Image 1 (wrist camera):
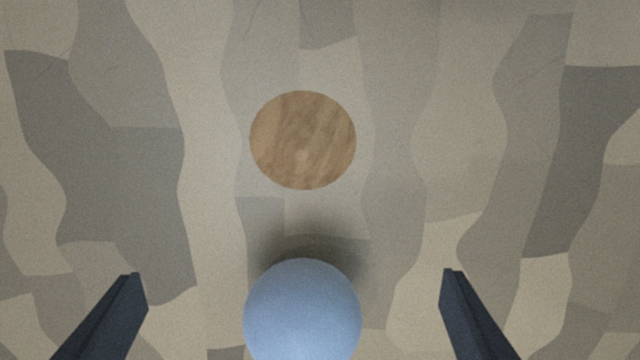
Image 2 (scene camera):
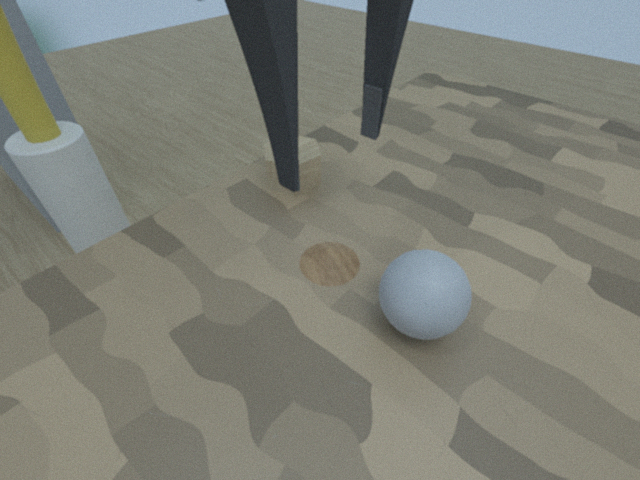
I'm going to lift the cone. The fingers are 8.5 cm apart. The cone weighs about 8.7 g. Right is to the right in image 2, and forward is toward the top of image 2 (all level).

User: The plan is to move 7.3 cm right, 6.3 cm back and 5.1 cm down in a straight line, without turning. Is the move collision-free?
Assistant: Yes.
